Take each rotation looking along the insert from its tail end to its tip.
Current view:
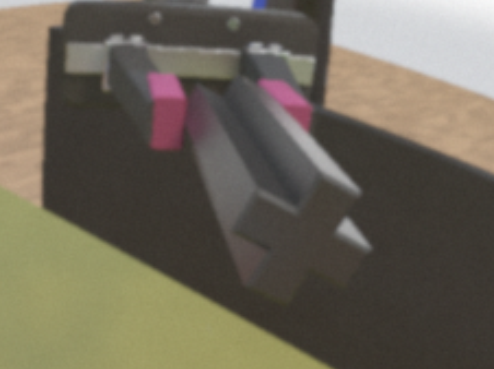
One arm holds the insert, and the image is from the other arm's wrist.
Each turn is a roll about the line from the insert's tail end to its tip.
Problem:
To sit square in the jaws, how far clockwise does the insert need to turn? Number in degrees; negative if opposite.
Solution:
+25
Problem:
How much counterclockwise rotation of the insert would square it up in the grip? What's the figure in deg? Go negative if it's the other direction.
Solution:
-25
